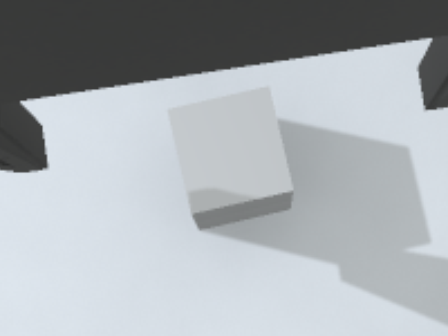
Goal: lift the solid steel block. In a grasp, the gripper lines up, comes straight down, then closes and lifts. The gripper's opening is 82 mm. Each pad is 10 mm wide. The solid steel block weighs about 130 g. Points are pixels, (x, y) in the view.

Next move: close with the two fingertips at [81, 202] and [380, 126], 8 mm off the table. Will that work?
Yes.
